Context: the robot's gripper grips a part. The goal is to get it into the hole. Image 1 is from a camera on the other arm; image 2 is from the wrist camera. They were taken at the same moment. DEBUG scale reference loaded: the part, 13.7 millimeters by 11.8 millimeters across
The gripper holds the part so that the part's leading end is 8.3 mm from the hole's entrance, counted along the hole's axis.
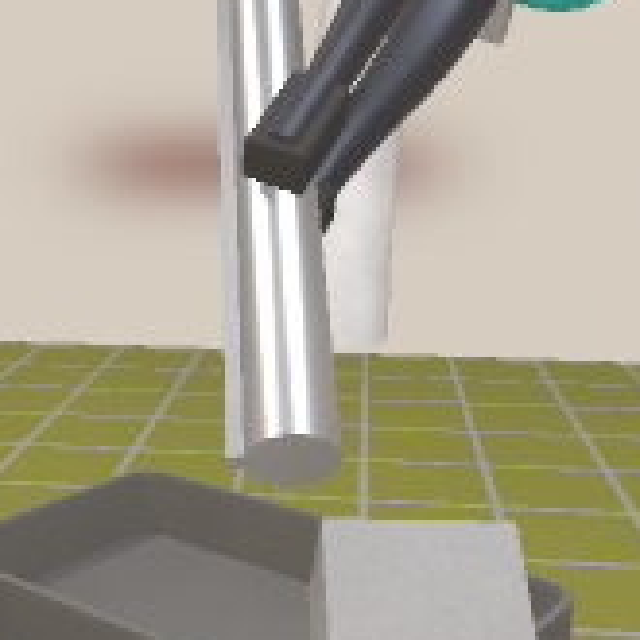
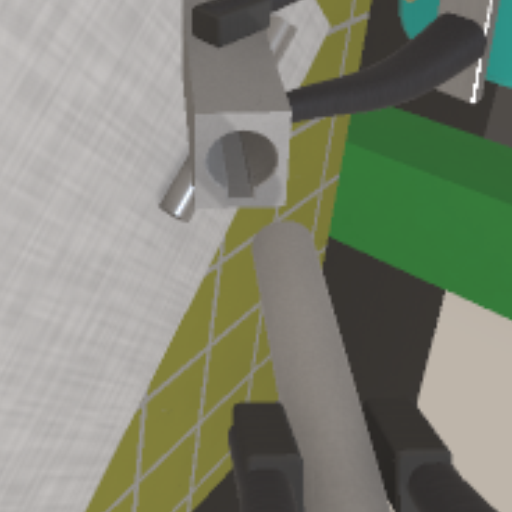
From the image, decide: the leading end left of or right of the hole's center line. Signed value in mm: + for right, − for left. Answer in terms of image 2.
+4

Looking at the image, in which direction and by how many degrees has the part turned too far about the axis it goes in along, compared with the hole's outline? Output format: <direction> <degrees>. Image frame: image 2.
clockwise 4

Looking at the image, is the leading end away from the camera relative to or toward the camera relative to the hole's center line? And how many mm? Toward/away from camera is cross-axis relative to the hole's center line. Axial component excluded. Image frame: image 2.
Away, 15 mm

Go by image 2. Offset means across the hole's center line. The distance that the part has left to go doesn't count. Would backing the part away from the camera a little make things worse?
Yes
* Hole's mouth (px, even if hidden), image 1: [406, 556]
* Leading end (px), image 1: [292, 461]
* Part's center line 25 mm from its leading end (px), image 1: [282, 297]
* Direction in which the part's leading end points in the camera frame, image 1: [0.01, 0.77, -0.64]
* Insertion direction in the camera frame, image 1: [-0.01, 0.77, -0.64]
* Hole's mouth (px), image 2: [241, 161]
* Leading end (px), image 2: [282, 245]
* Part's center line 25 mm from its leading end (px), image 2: [306, 348]
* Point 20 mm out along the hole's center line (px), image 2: [254, 228]
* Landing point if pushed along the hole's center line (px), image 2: [276, 218]
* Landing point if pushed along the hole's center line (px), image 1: [295, 525]

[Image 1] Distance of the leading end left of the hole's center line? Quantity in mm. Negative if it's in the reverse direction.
+12

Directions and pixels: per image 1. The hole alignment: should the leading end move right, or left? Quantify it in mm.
Right, 12 mm

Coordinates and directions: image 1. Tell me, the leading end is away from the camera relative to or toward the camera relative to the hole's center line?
Toward

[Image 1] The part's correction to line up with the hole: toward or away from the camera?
Away
